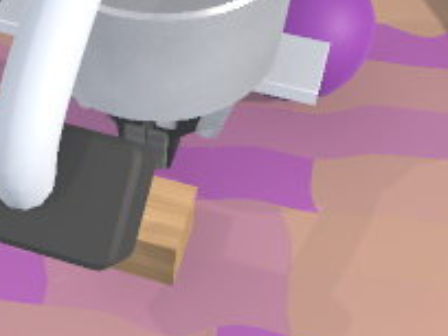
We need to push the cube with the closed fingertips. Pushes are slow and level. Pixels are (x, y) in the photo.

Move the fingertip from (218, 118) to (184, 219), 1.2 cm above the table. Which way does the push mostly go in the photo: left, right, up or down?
down

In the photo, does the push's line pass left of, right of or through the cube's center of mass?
Right of it

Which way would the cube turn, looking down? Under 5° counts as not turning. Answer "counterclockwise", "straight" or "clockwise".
clockwise
